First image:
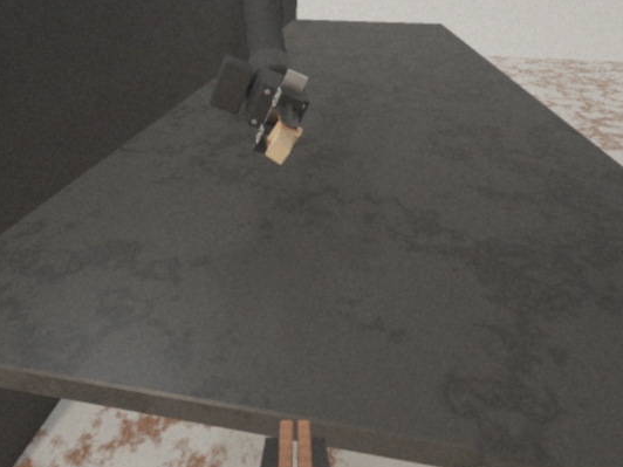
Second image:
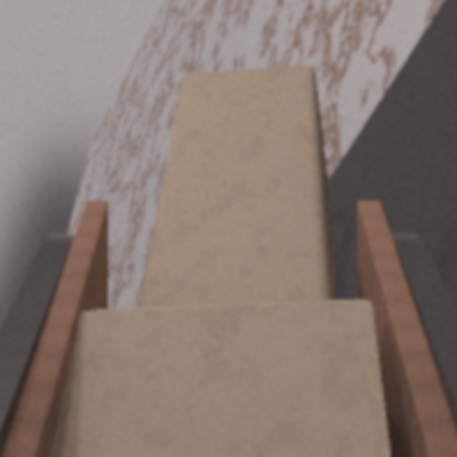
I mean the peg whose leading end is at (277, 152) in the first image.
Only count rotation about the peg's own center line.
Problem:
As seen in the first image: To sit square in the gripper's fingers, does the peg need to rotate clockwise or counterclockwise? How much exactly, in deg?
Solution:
Counterclockwise, 7 deg

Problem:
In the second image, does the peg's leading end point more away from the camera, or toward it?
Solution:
Away

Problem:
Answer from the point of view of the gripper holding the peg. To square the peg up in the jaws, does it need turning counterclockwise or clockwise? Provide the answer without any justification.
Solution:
Clockwise

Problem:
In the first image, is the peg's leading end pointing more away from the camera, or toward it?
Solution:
Toward
